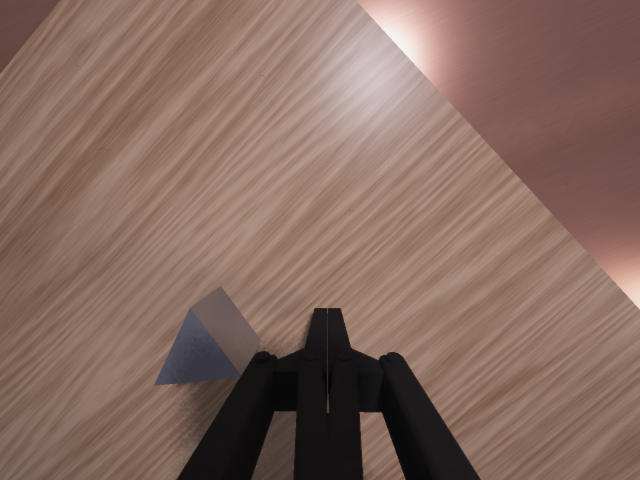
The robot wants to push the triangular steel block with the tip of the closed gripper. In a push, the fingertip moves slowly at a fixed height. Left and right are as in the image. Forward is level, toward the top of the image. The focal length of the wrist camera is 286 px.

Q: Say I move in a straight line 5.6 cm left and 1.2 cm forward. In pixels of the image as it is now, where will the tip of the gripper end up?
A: [209, 296]

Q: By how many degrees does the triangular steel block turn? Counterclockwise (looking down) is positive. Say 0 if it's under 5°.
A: 36

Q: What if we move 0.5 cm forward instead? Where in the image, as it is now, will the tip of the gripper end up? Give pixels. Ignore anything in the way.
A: [327, 311]

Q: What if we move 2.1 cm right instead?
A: [372, 321]

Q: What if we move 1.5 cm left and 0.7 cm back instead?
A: [295, 335]

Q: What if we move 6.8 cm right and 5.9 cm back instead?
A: [466, 440]
